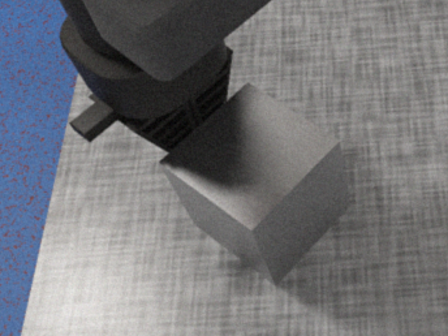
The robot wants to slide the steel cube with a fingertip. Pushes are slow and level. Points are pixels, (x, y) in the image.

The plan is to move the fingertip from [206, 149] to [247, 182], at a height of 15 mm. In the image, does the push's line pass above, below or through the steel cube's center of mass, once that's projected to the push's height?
Through it

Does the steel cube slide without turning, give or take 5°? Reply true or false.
true
